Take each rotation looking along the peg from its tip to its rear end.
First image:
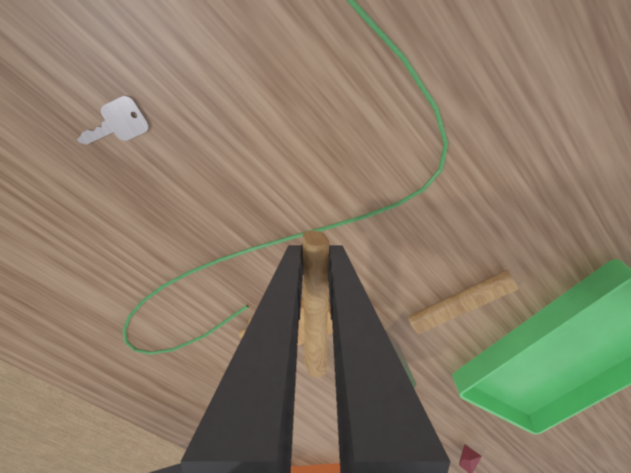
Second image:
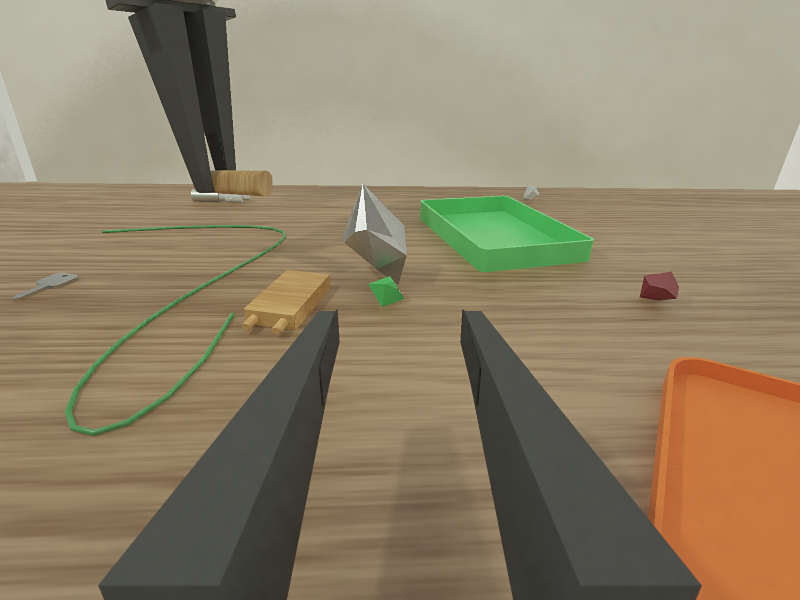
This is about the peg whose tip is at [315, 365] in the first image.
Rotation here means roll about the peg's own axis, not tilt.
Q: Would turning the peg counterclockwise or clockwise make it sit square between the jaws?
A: Counterclockwise

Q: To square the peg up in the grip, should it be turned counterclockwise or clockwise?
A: Counterclockwise

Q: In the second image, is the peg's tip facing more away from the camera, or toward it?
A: Toward
